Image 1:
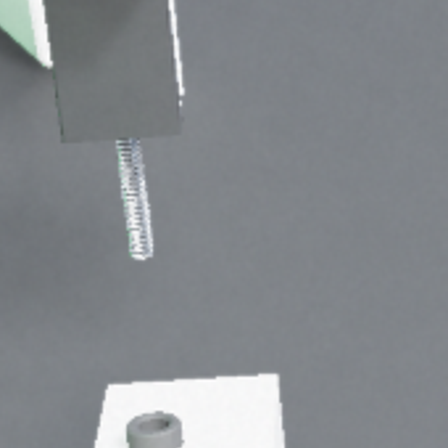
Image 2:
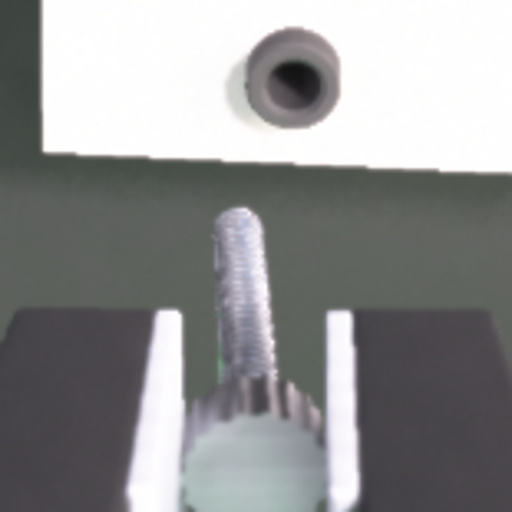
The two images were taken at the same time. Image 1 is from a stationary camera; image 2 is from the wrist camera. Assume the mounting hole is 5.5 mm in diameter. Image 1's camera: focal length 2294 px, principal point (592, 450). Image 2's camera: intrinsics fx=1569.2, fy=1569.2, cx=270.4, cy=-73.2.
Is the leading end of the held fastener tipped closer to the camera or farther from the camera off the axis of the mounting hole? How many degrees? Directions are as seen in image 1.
5° farther

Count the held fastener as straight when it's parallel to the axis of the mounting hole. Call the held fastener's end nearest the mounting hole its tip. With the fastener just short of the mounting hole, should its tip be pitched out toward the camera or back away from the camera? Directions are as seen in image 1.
Out toward the camera

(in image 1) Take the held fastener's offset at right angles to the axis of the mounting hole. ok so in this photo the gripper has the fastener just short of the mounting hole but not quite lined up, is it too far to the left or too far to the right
too far to the right

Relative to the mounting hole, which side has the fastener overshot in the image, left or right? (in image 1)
Right

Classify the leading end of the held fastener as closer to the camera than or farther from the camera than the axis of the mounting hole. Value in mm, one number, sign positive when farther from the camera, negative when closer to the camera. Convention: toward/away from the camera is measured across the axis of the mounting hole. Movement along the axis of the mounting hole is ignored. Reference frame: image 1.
4.1
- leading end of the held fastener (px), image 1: (142, 254)
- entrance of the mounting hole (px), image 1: (153, 422)
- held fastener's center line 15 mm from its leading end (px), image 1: (132, 173)
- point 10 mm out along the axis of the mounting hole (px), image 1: (146, 370)
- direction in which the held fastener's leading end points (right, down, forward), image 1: [0.01, 0.85, 0.53]
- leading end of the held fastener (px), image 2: (237, 228)
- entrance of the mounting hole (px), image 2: (293, 88)
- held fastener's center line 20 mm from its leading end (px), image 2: (248, 373)
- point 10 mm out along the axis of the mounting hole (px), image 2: (292, 133)
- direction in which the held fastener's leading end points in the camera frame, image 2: [-0.06, -0.33, 0.94]
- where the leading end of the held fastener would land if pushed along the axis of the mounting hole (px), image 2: (251, 76)
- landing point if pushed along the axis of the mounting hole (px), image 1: (161, 411)
